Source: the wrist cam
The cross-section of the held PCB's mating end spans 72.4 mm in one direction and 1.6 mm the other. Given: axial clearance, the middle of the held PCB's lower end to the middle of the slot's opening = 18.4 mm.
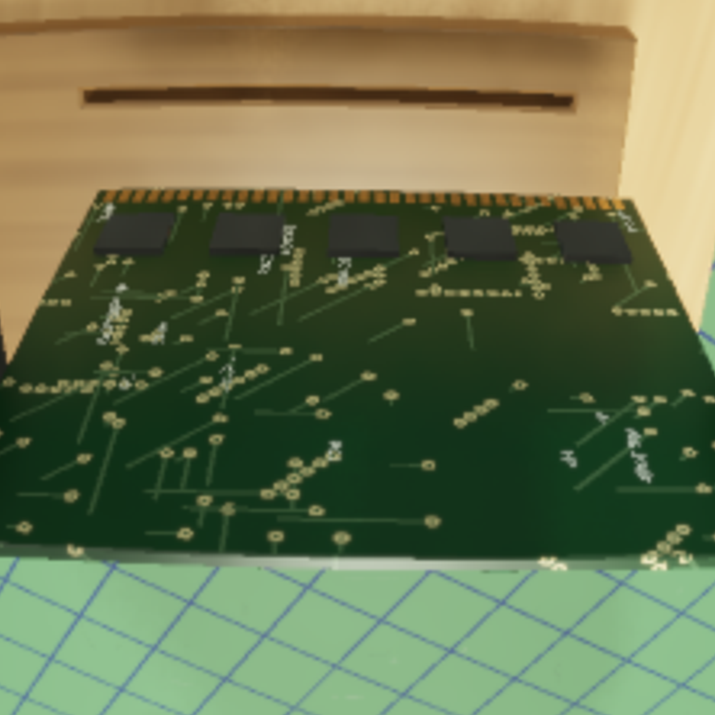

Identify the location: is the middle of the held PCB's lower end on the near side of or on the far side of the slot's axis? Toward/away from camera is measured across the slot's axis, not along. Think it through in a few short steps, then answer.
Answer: Leading end at (365, 194), slot at (326, 95)
Gap along the axis ≈ 18.4 mm
Pushed straight in, it lands at (366, 144)
Its miss has a component of 46.1 px to the far side
Scale that way ≈ 6.3 px/mm
Offset = 46.1 / 6.3 = 7.3 mm
Answer: far side
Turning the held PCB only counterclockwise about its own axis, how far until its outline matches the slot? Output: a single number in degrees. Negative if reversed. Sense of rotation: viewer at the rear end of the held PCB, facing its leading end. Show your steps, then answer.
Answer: Across its leading end, its midline runs from (110, 194) to (620, 202)
Matched to the slot, that would run from (110, 194) to (620, 202)
So it's rolled about 0°
Answer: 0
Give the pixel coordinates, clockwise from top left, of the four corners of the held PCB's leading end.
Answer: (110, 188), (621, 197), (619, 208), (111, 199)
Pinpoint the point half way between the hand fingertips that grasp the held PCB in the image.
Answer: (362, 372)
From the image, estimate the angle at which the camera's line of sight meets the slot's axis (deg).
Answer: 19 deg
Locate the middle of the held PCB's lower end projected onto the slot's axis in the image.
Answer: (320, 141)
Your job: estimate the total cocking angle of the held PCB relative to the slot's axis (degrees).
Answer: 0 deg
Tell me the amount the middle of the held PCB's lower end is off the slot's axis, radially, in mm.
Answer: 9.8 mm
